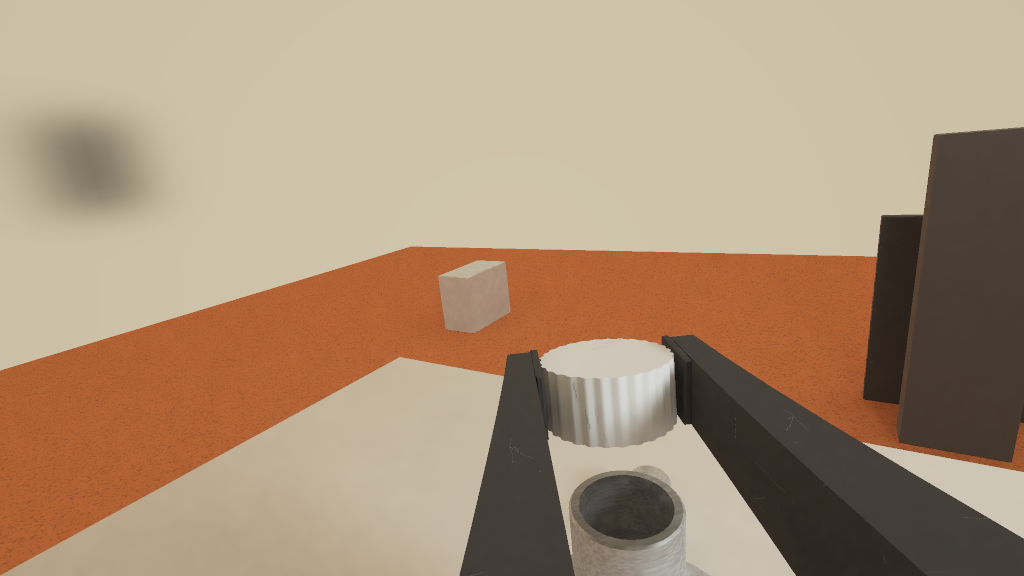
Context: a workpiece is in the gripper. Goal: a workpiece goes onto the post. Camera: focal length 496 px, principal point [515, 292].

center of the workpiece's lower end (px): [609, 417]
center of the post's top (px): [625, 504]
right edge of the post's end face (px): [682, 506]
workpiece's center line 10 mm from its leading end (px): [606, 379]
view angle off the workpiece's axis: 66.3°
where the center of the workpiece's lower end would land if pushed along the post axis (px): [611, 466]
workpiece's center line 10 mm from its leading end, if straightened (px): [607, 381]
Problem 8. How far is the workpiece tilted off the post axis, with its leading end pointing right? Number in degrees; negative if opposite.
1.5
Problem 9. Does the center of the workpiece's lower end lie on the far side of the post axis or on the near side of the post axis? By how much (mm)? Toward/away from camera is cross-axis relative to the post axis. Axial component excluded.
far side, 14 mm
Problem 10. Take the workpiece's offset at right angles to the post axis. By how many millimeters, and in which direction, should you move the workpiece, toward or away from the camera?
14 mm toward the camera
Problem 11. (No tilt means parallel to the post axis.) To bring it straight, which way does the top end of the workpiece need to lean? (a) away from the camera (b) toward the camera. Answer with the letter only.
b
